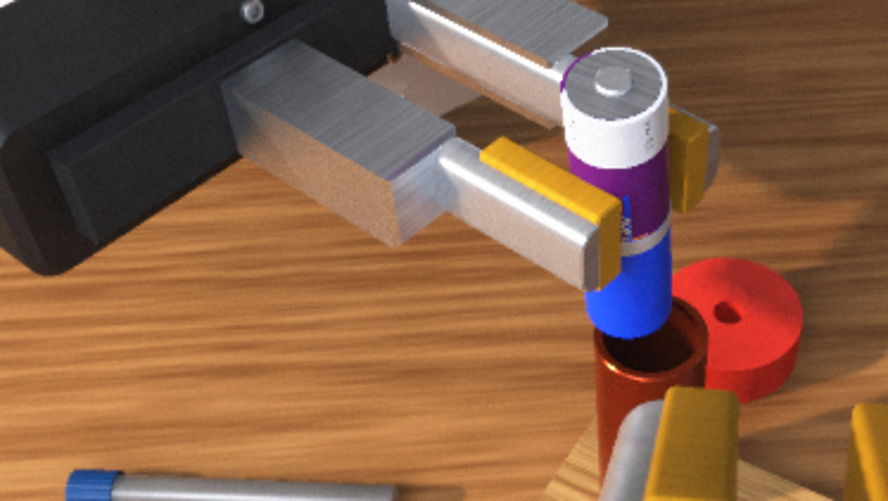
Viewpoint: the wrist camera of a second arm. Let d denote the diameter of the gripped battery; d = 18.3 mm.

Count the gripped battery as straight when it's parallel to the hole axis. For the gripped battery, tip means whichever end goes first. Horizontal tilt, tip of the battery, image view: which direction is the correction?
Left
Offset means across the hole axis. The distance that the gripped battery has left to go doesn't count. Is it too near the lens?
No
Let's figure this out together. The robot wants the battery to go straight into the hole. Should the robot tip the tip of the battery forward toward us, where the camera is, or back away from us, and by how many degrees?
Forward toward us, 6 degrees.
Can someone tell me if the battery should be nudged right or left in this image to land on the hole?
It should be nudged right.
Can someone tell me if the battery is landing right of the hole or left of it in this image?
It's landing left of it.
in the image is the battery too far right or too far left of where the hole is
too far left
